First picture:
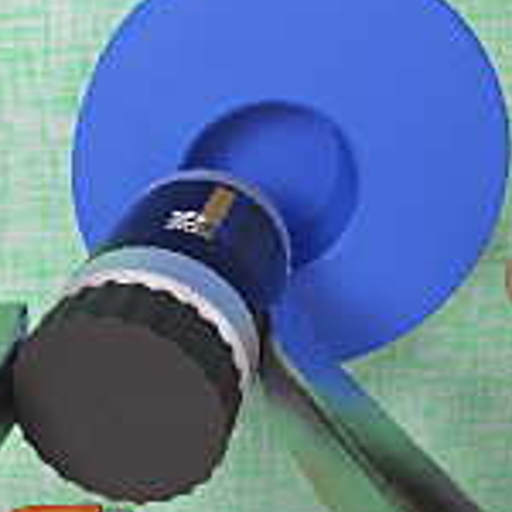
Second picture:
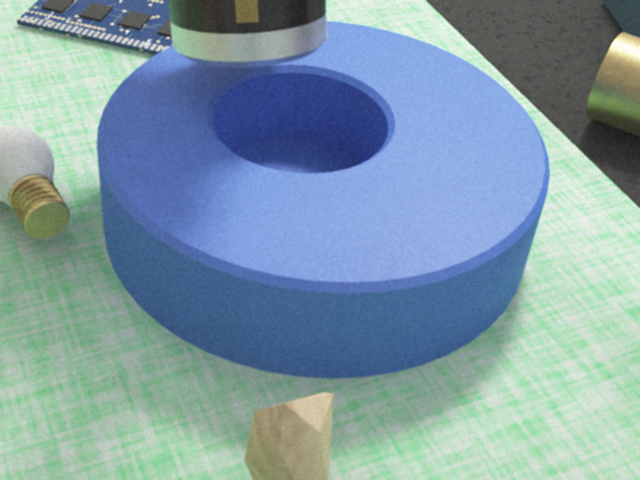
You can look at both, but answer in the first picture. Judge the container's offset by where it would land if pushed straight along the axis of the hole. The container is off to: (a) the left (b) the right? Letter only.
a
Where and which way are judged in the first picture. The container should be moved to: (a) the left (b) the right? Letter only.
b
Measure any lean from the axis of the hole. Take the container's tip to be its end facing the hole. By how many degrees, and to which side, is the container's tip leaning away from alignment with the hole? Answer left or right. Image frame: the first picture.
15.9 degrees, right
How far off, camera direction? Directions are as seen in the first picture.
3.4 mm too far from the camera.
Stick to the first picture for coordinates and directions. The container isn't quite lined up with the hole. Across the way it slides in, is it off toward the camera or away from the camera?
away
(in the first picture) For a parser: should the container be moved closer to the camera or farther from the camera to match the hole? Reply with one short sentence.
It should be moved closer to the camera.
